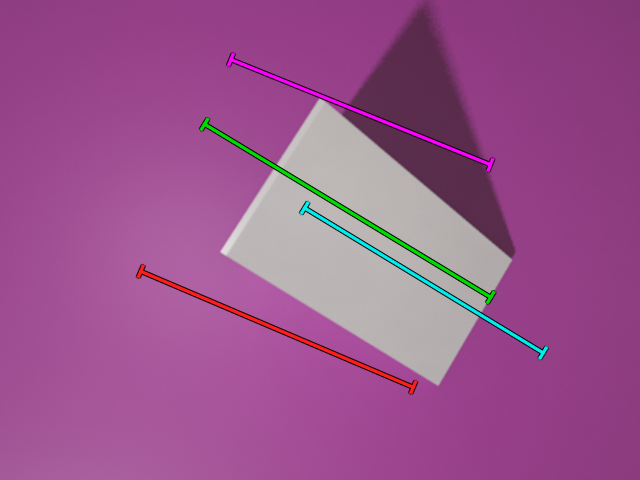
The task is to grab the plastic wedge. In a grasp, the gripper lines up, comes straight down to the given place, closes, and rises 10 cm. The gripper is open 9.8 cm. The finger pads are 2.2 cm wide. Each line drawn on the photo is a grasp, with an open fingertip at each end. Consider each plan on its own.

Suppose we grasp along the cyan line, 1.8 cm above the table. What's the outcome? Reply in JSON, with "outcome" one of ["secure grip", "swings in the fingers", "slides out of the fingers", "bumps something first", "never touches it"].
{"outcome": "bumps something first"}

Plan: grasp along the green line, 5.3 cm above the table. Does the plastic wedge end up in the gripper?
No.
